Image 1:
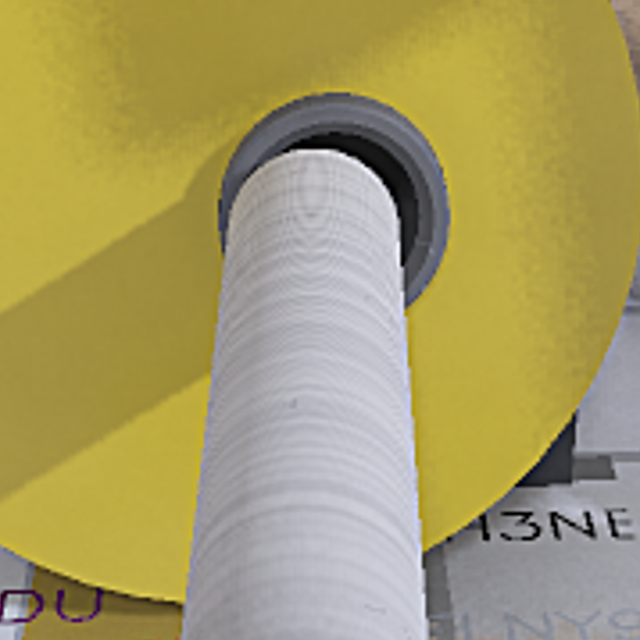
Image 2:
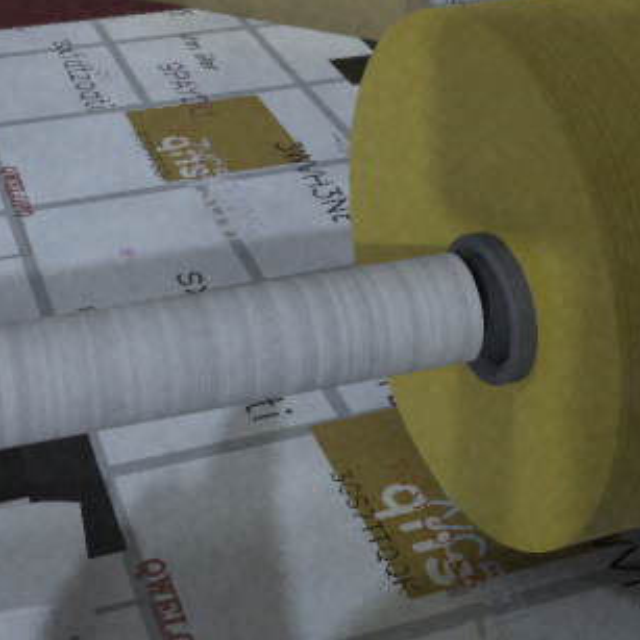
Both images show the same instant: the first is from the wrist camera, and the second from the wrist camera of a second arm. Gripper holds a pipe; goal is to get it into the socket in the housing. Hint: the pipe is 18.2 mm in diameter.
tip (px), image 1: (313, 236)
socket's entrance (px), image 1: (334, 225)
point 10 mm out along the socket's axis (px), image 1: (337, 260)
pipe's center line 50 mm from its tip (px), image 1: (308, 449)
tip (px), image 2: (457, 306)
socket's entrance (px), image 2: (476, 310)
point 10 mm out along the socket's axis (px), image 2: (422, 321)
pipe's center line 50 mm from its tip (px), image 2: (169, 356)
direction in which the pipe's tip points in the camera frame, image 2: [0.96, -0.10, 0.27]
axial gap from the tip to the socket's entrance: 2.3 mm
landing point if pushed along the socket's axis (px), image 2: (469, 304)
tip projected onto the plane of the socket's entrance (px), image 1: (312, 228)
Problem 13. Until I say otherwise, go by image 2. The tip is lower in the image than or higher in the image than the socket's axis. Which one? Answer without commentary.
higher
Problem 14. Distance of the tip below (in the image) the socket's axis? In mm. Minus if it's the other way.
-1.2
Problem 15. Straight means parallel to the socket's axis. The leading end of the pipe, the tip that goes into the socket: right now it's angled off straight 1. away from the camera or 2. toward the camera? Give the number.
2
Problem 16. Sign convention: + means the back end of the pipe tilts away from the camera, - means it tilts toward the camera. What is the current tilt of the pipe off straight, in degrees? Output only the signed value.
+2
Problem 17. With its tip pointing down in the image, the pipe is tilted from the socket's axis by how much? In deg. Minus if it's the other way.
1
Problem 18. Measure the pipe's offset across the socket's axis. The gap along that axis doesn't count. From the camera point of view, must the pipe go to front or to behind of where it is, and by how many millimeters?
To front, 2.0 mm
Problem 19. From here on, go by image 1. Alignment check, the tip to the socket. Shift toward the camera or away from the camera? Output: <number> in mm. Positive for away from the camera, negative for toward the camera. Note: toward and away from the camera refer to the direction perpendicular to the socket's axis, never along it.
-0.1
